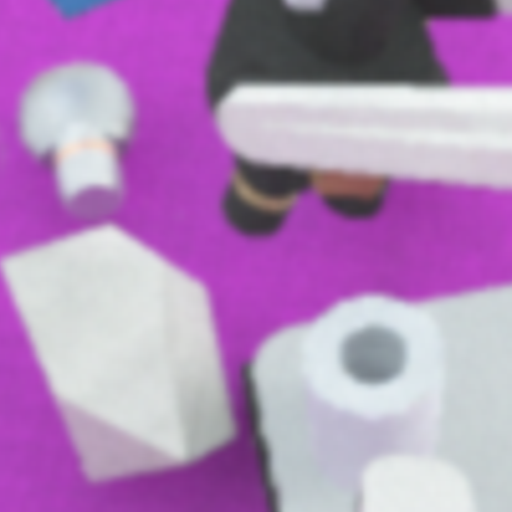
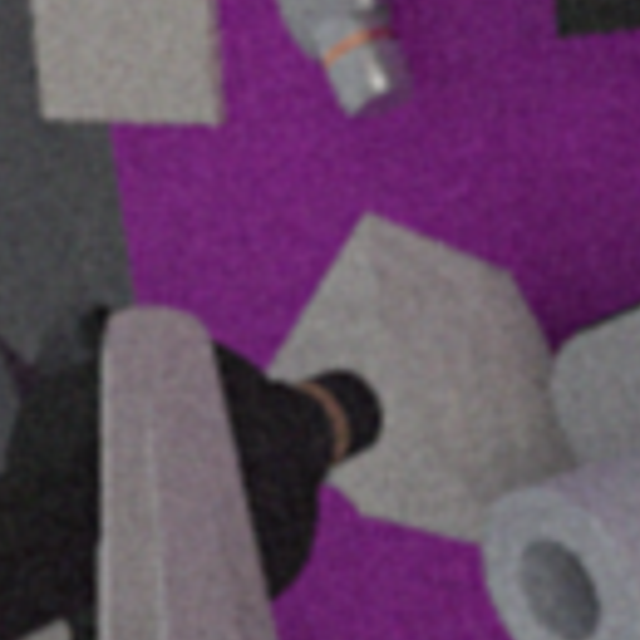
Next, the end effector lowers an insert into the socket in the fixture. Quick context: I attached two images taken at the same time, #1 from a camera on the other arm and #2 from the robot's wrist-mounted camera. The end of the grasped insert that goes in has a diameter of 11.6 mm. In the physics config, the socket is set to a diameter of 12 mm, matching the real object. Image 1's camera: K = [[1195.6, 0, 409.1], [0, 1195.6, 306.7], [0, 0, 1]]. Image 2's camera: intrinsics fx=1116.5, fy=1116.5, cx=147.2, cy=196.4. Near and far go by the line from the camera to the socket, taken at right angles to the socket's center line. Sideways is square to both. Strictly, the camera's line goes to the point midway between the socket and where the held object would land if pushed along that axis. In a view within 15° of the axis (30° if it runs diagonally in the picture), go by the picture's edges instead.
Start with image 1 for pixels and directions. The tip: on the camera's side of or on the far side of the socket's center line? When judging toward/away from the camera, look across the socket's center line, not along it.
Far side
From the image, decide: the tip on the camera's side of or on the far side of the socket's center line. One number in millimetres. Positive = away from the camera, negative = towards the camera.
25.0
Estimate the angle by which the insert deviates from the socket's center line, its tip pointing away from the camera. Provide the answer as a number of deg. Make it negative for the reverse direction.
3
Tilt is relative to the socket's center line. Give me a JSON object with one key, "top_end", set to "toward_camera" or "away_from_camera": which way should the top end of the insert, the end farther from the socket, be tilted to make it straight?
{"top_end": "away_from_camera"}
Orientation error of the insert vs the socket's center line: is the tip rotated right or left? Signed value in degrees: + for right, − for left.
-19
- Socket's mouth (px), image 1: (373, 353)
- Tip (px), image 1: (252, 212)
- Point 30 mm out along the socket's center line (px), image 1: (374, 243)
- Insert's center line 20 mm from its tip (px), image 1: (285, 139)
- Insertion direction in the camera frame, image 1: [-0.03, 0.57, 0.82]
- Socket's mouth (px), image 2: (556, 590)
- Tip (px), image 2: (347, 410)
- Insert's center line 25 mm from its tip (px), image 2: (229, 461)
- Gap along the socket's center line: 8.4 mm
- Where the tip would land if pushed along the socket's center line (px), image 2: (396, 396)
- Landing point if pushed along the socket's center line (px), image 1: (256, 242)
